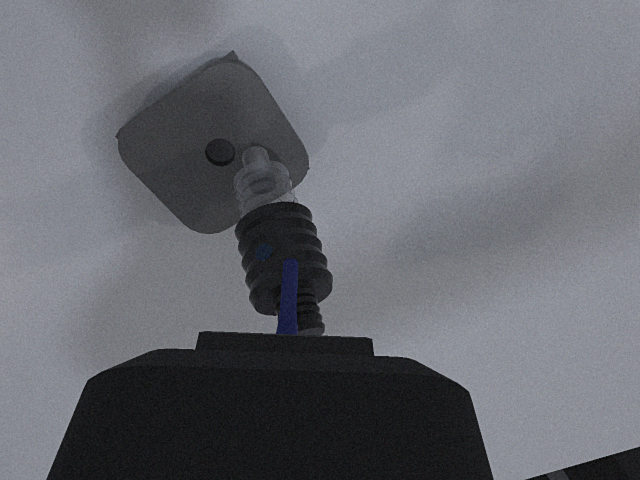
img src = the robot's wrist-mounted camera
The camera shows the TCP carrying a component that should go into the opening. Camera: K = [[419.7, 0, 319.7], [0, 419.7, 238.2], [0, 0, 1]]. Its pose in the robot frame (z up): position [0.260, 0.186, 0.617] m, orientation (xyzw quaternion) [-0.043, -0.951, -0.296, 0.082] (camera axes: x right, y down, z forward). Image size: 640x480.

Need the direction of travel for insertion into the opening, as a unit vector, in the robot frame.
[0.00, 0.00, -1.00]

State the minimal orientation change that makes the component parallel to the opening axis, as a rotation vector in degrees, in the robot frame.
[24, 6, 0]

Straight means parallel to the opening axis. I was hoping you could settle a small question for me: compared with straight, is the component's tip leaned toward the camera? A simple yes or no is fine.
Yes

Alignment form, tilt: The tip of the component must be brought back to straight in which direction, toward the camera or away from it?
The tip must be brought back 24° away from the camera.

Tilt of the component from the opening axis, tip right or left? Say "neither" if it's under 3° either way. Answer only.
left
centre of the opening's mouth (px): [220, 152]
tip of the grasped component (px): [254, 155]
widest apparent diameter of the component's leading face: 25 px
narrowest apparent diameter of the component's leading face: 17 px
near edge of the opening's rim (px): [219, 139]
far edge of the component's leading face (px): [253, 163]
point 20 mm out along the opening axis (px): [219, 174]
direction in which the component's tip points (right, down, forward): [-0.28, -0.83, 0.49]
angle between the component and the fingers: 21°
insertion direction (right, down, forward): [-0.18, -0.56, 0.81]
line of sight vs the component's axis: 48°
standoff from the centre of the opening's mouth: 3.4 mm
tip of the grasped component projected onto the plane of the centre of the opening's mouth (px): [254, 151]
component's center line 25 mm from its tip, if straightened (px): [258, 183]
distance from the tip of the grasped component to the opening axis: 13.2 mm
